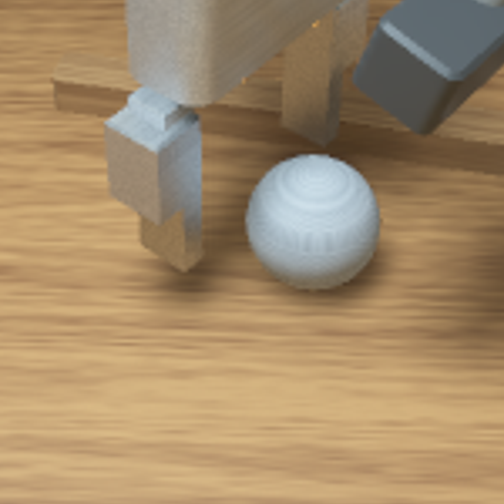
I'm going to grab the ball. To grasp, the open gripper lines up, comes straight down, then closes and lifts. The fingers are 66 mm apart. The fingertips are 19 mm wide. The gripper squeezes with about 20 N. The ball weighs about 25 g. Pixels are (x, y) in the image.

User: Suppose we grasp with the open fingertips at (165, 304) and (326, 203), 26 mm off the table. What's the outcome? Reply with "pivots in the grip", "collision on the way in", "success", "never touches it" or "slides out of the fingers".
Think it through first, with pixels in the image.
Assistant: Way in: a finger hits the ball at (332, 168).
Answer: collision on the way in
